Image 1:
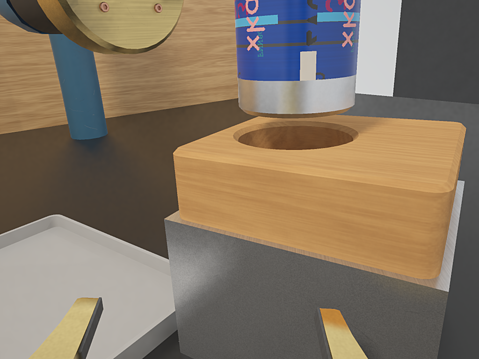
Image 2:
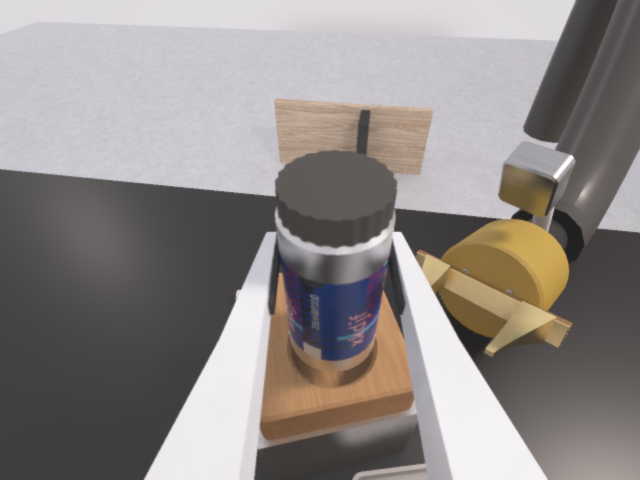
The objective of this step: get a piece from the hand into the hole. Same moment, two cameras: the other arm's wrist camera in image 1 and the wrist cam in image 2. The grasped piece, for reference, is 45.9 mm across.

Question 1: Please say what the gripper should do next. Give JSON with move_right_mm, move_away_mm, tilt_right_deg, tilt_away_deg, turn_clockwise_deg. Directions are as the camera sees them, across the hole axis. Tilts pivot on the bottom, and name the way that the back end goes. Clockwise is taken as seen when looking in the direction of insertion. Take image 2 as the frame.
{"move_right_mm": 0.0, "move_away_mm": -0.4, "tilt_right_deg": 0, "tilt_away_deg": 0, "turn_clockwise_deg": 0}
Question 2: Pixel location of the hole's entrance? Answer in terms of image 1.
[294, 133]
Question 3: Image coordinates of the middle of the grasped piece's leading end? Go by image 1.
[295, 108]
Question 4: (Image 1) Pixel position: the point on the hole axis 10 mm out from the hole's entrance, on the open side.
[294, 109]
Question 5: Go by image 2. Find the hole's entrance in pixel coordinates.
[332, 344]
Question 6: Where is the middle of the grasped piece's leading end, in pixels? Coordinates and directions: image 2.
[332, 333]
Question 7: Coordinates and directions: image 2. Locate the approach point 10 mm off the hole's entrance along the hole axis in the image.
[332, 334]
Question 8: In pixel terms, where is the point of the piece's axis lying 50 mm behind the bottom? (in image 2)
[333, 273]
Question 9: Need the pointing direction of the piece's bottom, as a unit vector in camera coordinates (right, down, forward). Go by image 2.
[0.01, 0.72, 0.69]
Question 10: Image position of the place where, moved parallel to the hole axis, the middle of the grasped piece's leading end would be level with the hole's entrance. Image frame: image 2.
[332, 343]
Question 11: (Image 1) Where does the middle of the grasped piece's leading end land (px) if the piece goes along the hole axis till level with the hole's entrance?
[295, 133]
